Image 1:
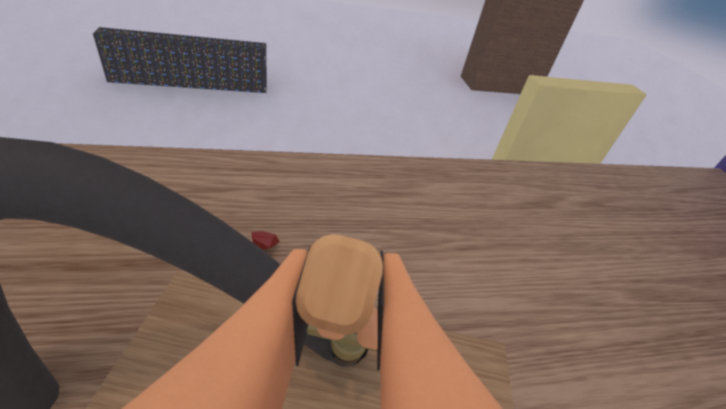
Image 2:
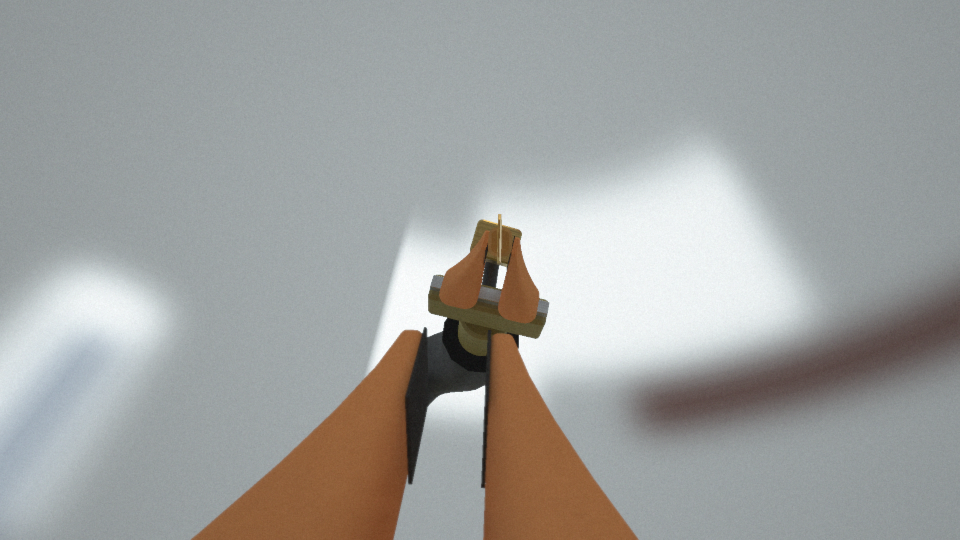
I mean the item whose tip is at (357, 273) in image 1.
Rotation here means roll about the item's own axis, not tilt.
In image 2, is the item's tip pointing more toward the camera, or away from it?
Toward
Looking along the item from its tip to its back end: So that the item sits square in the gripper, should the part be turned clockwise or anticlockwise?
Clockwise
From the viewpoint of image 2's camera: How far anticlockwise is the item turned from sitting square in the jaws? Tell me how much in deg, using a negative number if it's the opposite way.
12
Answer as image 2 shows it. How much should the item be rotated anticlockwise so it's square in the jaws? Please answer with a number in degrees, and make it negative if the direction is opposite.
-12
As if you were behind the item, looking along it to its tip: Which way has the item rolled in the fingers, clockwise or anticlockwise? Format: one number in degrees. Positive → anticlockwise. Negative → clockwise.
-12
